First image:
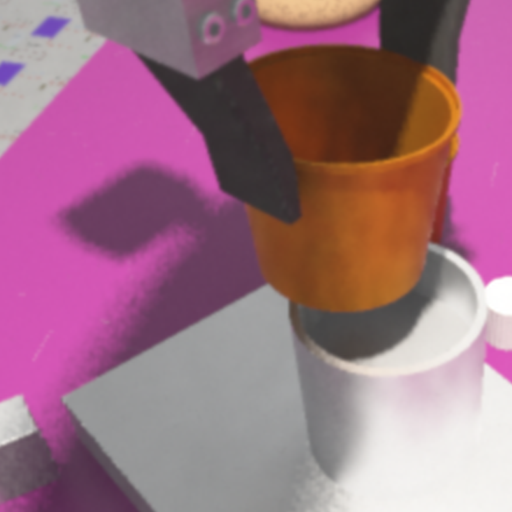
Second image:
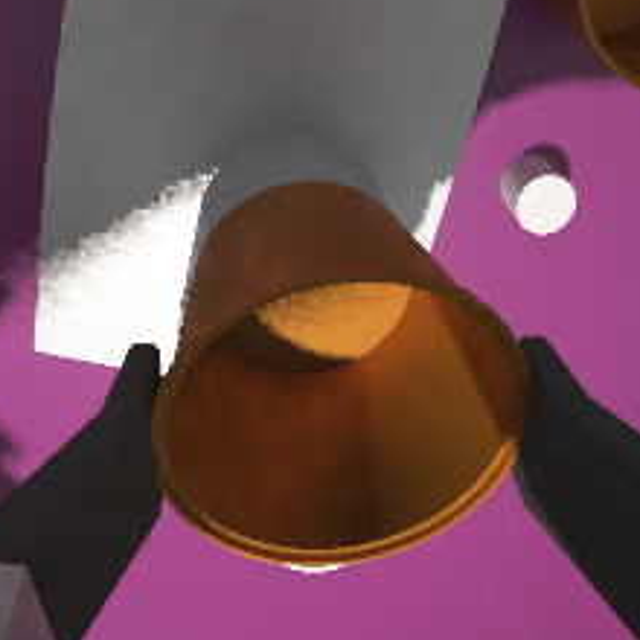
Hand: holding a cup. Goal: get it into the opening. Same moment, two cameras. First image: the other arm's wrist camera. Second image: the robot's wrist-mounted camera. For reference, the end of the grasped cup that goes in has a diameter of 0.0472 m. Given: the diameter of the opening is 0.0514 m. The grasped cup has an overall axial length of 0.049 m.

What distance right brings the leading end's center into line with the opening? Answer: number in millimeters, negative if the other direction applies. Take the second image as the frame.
-1.9
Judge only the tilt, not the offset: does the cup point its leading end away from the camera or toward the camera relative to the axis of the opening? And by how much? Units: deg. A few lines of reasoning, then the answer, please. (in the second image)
If it were straight, the cup would be seen about 29° from end-on
It's seen about 31° from end-on
Its tail end leans 31 - 29 = 2° away from the camera, so its leading end points toward the camera
Answer: 2° toward
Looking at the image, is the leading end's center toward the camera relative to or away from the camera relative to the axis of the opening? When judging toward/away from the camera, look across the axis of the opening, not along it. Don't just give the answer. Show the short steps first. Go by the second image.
The second image: leading end at (306, 285), opening at (301, 332)
The first image: leading end at (341, 257), opening at (388, 301)
Let g be the gap along the axis, d the offset away from the second image's camera, and s the offset to the right in the second image
s ≈ 1.9 mm
In the second image it looks -9.8 mm out along the axis: 0.54 g + 0.84 d - 0.01 s = -9.8
In the first image it looks 13.2 mm out along the axis: 0.72 g - 0.39 d + 0.57 s = 13.2
Solving: g = 7.8 mm, d = -16.7 mm
Answer: Toward
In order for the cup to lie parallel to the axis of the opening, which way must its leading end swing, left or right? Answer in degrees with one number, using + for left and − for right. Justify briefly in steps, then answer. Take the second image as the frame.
Leading end at (306, 285)
30 mm back along its center line: (328, 371)
If it were straight, that would be at (314, 369)
The difference has a component of 14.0 px right
At about 5.74 px/mm, that's 14.0 / 5.74 = 2.4 mm
Its tail end leans asin(2.4 / 30) = 5° that way, so its leading end points left
Answer: -5
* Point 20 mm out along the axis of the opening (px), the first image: (385, 247)
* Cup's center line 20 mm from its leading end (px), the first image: (341, 198)
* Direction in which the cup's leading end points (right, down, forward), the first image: [-0.07, 0.69, 0.72]
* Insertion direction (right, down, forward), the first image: [-0.01, 0.65, 0.76]
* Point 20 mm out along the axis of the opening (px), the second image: (305, 385)
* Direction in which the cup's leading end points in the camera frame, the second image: [-0.10, -0.46, 0.88]
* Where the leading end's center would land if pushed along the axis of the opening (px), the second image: (304, 268)
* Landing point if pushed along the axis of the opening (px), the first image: (343, 277)
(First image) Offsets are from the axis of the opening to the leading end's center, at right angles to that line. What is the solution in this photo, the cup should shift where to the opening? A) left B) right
B
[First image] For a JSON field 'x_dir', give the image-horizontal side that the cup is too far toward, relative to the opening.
left
